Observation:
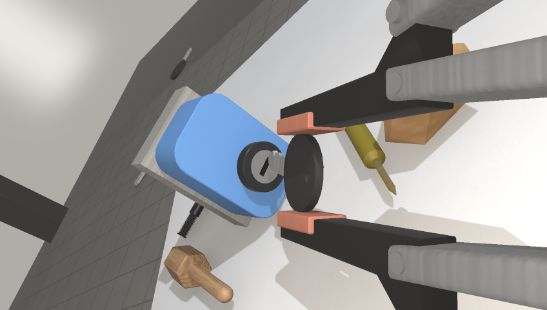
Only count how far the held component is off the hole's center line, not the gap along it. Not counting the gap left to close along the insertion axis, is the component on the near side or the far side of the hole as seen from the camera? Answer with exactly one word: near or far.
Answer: near
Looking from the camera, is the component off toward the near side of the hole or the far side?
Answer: Near side
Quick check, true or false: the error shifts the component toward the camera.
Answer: True
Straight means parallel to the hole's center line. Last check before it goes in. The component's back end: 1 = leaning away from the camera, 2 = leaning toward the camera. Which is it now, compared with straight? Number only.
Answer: 2
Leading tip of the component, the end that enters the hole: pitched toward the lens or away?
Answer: Away
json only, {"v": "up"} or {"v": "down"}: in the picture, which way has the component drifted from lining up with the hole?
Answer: {"v": "up"}
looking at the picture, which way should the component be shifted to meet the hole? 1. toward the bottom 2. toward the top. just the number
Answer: 1
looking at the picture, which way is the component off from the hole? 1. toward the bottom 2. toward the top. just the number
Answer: 2
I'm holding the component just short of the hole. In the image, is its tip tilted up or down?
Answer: Up
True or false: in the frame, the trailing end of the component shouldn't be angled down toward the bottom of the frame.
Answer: True
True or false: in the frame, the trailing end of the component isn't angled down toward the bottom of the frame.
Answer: False
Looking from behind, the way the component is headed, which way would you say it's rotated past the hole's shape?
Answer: Counterclockwise.
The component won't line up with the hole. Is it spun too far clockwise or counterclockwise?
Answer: It's spun 30° too far counterclockwise.
